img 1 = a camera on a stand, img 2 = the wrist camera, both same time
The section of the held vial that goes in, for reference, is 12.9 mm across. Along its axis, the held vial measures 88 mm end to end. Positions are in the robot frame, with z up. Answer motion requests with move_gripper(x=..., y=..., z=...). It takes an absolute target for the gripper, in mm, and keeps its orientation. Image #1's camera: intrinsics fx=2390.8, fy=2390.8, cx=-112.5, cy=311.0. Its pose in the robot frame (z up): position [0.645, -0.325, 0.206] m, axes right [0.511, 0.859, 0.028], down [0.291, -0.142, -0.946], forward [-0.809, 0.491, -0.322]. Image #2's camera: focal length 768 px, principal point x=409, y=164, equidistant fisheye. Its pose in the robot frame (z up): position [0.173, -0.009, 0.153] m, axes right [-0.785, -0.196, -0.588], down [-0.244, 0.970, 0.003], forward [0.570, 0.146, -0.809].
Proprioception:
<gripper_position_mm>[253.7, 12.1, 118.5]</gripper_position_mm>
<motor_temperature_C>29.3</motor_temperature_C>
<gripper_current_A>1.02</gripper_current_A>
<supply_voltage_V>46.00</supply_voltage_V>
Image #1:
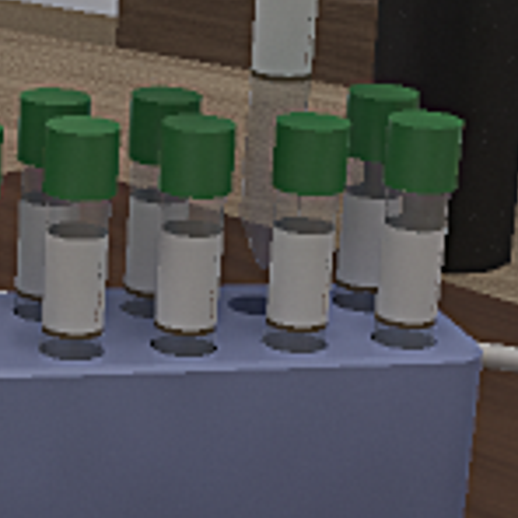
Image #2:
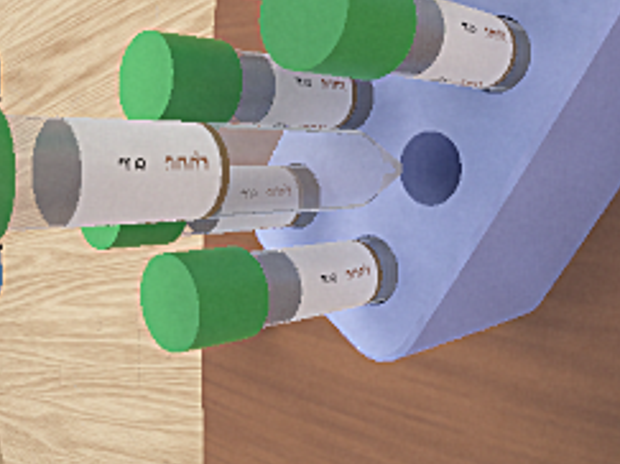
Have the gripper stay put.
move_gripper(x=253.7, y=12.1, z=118.5)
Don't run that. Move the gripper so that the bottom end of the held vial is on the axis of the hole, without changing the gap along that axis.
move_gripper(x=252.9, y=11.9, z=118.5)
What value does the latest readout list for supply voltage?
46.00 V
